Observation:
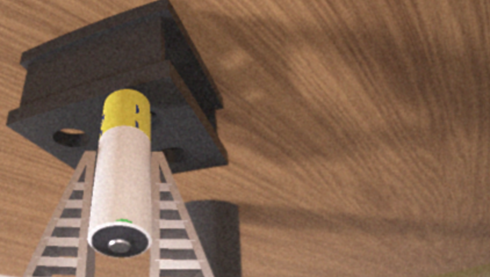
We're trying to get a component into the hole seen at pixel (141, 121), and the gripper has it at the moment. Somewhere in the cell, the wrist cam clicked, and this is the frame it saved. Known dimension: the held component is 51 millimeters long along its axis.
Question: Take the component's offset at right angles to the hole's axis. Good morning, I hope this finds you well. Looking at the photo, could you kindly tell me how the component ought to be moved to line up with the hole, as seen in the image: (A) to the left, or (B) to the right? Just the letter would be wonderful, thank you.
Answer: B
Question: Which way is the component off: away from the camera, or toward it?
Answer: toward
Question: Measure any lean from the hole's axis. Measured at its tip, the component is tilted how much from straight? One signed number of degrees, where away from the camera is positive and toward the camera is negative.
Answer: +21°
